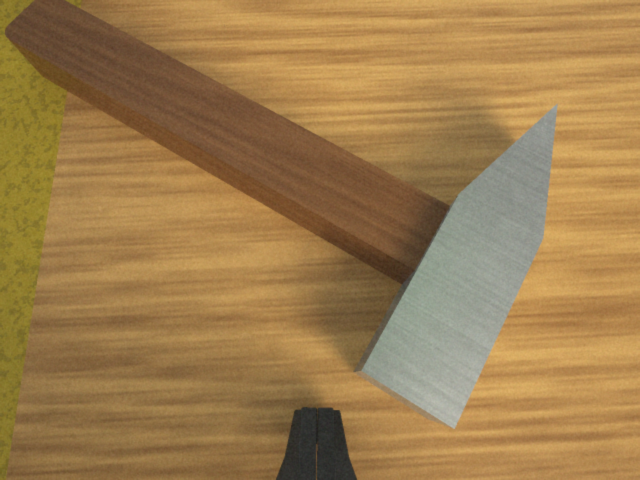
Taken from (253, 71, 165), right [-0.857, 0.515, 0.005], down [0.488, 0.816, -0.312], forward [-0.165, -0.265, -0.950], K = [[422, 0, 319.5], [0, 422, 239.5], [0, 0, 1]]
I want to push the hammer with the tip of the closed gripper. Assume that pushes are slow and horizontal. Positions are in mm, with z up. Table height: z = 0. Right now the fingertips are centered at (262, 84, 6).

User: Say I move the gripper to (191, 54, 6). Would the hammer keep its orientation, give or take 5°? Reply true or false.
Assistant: true
